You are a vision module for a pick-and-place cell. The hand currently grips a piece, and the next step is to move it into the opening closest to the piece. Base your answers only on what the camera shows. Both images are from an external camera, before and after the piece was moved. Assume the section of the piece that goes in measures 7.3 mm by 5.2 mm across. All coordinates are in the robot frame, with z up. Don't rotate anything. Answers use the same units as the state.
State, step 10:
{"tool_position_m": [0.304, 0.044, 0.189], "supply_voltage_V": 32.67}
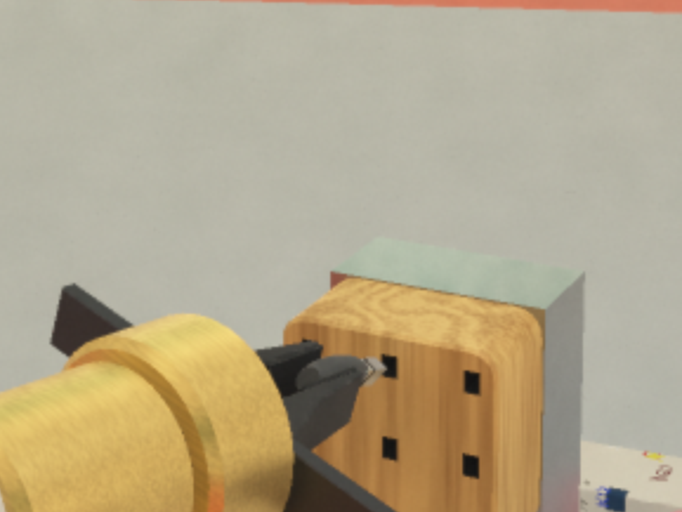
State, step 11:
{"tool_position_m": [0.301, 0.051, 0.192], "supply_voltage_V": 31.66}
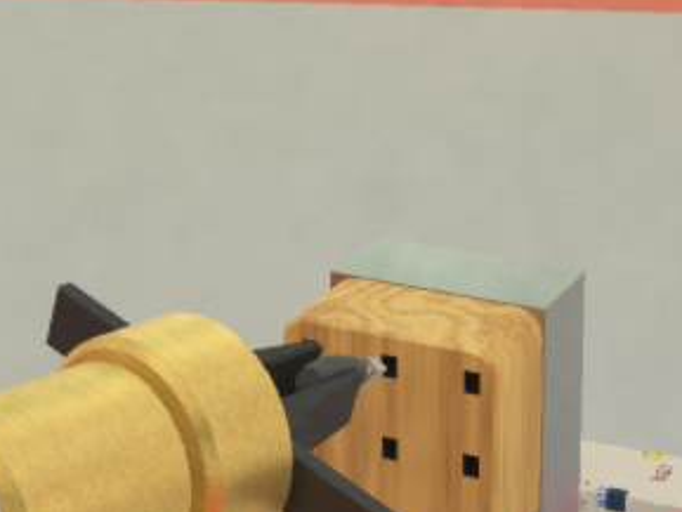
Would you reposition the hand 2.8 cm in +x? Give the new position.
[0.329, 0.051, 0.192]
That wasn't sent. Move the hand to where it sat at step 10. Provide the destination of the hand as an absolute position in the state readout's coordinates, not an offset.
[0.304, 0.044, 0.189]
